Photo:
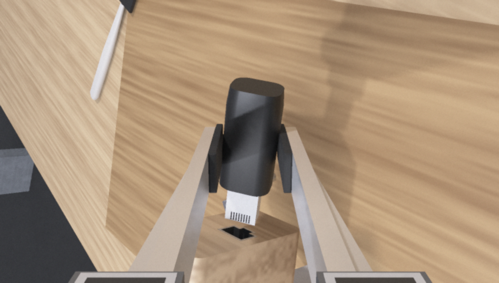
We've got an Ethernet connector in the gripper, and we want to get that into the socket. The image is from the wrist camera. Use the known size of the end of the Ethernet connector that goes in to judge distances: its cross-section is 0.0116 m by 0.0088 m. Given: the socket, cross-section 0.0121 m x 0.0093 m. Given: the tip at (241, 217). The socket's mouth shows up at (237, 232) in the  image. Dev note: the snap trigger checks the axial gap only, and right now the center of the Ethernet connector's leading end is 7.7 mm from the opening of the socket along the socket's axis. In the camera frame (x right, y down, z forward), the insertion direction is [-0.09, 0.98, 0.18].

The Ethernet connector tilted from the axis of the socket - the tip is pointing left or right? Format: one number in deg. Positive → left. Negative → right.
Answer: +1

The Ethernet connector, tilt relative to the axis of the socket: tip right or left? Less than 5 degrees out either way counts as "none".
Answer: none

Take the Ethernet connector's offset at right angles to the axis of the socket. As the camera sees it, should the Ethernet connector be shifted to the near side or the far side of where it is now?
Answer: the far side

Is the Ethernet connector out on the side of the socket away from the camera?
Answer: No

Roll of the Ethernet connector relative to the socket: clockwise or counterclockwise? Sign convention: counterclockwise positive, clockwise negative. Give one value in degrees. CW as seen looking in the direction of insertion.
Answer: +34

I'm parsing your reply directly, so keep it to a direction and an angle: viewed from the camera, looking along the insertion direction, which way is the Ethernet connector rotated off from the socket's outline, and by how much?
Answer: counterclockwise 34°

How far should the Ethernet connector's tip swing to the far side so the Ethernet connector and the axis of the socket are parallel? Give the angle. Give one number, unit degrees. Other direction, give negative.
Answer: -17

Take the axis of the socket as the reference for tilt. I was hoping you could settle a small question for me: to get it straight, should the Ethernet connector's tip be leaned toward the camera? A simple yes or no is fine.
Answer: Yes
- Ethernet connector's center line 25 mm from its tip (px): (248, 160)
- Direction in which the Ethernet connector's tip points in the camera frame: [-0.10, 0.88, 0.46]
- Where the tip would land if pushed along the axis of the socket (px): (240, 236)
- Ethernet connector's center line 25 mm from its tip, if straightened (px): (248, 153)
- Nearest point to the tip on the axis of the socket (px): (239, 214)
